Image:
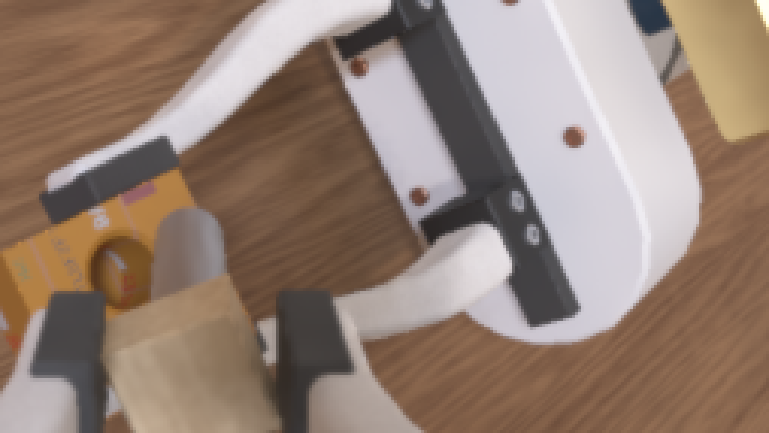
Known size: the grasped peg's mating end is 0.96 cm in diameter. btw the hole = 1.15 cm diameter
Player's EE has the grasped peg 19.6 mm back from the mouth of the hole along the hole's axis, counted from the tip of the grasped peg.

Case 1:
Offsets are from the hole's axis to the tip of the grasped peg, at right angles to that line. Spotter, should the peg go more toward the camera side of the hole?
Yes
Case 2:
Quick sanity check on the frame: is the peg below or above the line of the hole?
Above
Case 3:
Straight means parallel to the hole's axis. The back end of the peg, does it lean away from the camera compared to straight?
No
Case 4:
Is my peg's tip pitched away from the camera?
Yes.
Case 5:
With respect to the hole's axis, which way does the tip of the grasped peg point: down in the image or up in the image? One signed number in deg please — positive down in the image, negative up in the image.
-16.3
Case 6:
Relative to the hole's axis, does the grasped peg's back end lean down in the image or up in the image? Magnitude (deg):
16.3° down
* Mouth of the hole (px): x=126, y=272
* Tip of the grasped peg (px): x=189, y=239
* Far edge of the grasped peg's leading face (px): x=222, y=234
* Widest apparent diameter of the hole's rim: 75 px
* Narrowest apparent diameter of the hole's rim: 69 px
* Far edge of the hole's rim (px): x=159, y=261
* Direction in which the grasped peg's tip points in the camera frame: [-0.01, -0.32, 0.95]
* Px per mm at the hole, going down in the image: 6.5
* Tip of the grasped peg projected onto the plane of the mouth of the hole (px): x=138, y=256
